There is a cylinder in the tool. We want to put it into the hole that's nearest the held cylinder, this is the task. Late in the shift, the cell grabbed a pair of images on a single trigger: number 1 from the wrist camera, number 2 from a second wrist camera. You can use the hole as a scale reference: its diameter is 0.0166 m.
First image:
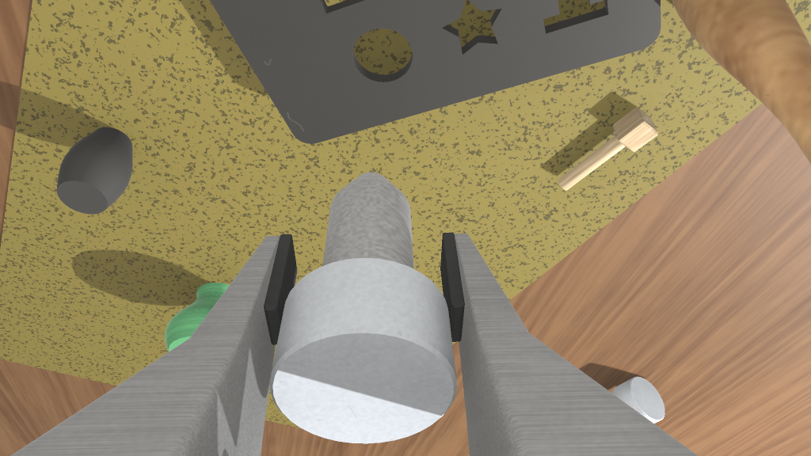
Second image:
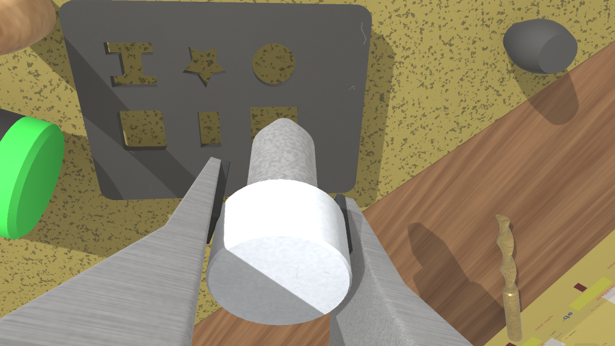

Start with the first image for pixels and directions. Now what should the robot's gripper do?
Tilt the cylinder's rear end 9.7° farther from the camera, pivoting on its tip. Shift the cylinder 1.2 mm right and 2.0 mm farther from the camera. Then guide it straight in.
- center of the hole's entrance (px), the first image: (382, 56)
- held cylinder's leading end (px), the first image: (371, 186)
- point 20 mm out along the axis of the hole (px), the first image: (380, 98)
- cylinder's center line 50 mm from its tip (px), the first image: (364, 385)
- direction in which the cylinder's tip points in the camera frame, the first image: [-0.03, -0.61, 0.79]
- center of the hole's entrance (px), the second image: (274, 65)
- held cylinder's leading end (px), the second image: (284, 129)
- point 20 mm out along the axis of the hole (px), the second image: (276, 81)
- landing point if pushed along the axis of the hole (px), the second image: (274, 71)
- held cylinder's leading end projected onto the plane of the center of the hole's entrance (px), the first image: (378, 49)
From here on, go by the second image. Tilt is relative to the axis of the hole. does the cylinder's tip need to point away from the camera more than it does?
yes
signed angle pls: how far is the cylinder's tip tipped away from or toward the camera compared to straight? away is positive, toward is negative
-7.9°
